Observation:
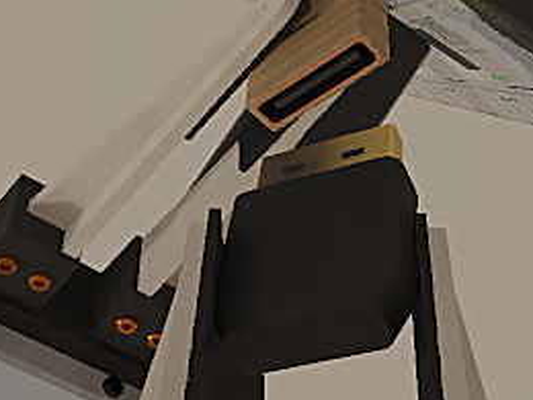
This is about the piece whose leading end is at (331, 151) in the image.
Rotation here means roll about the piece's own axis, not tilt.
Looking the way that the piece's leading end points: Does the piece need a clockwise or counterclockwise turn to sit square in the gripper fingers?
clockwise

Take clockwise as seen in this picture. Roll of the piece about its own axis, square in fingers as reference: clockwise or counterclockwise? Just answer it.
counterclockwise

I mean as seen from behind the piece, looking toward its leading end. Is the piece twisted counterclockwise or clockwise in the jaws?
counterclockwise
